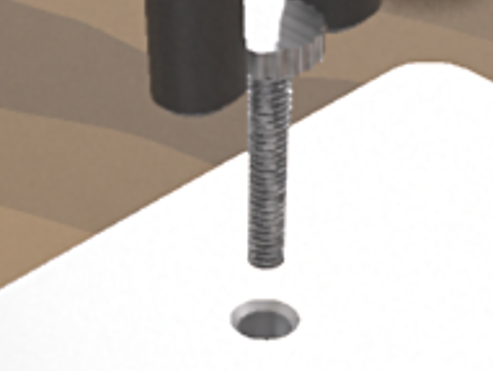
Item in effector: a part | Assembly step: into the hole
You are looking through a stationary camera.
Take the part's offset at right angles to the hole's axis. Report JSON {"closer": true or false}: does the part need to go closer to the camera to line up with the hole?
{"closer": true}
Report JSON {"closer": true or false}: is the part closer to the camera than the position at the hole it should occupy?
{"closer": false}
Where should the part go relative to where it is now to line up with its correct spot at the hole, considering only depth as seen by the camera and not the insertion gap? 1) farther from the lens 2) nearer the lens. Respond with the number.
2
